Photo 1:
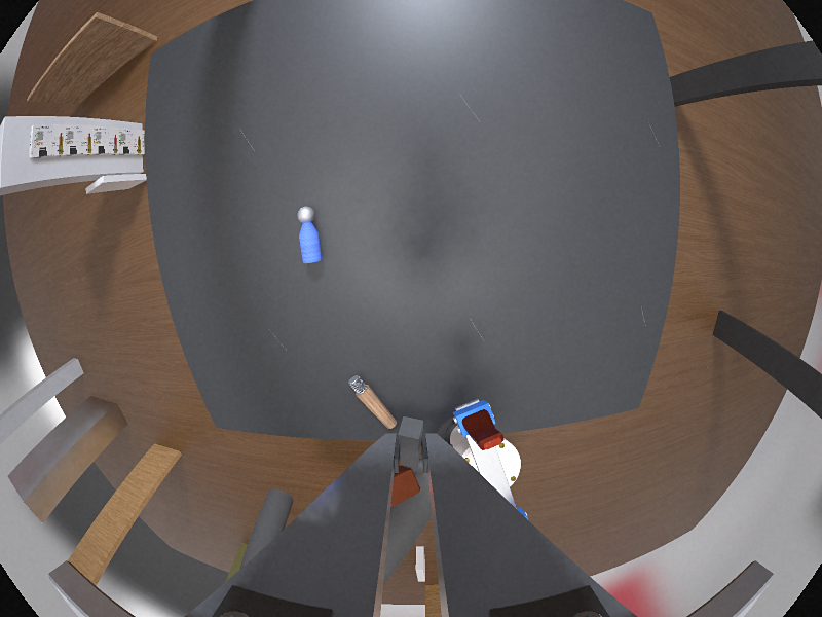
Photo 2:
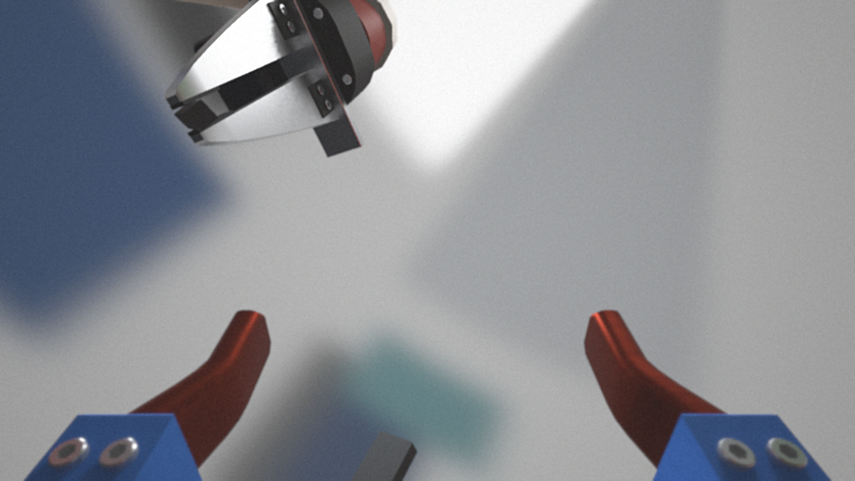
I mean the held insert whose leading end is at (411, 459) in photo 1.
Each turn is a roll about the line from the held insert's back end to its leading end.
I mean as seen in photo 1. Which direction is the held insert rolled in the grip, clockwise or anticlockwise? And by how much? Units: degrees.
Clockwise, 14°
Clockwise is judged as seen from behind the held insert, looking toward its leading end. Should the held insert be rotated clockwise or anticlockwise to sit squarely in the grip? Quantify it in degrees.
Anticlockwise, 14°
